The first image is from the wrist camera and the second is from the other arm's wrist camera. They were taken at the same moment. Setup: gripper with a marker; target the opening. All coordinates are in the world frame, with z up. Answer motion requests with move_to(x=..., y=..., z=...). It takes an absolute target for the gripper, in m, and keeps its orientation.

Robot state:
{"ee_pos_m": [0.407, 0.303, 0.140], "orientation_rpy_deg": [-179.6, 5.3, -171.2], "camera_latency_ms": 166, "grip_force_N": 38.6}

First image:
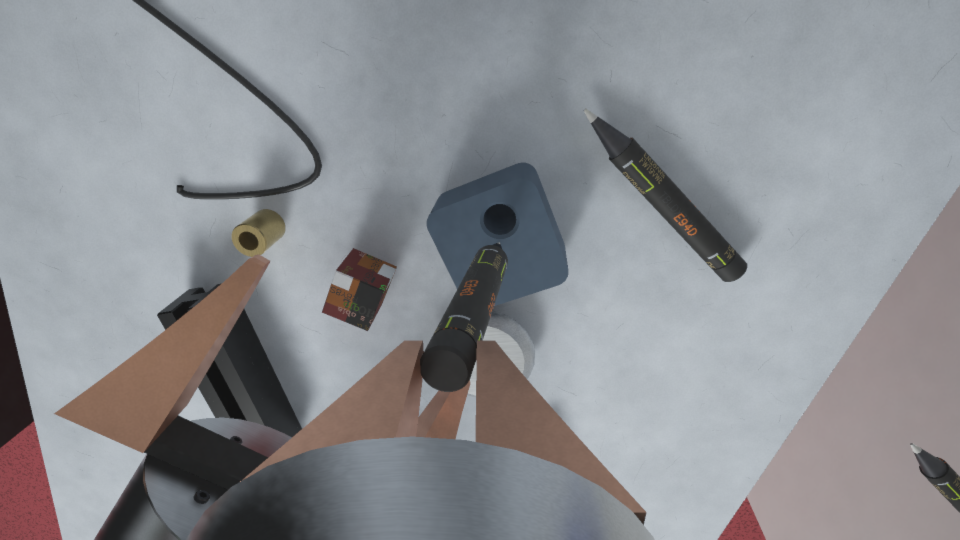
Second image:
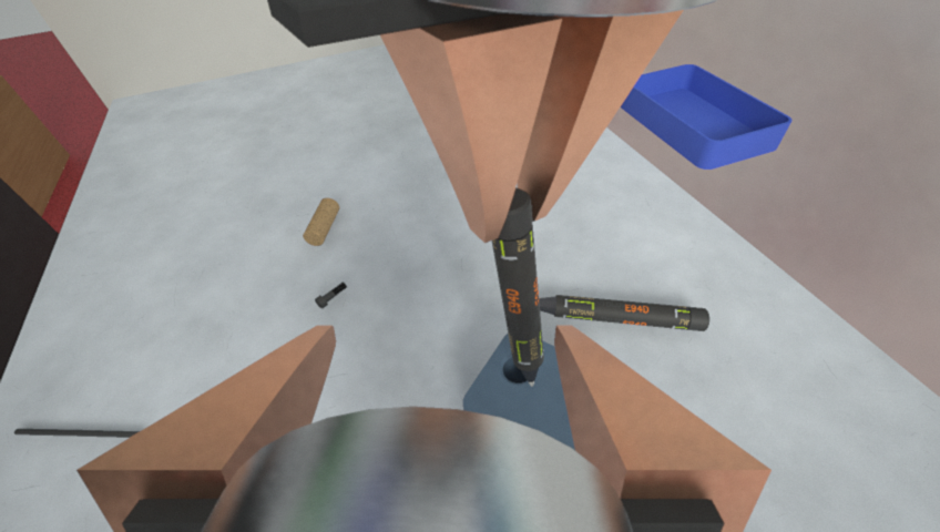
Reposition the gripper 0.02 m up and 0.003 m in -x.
move_to(x=0.404, y=0.303, z=0.160)
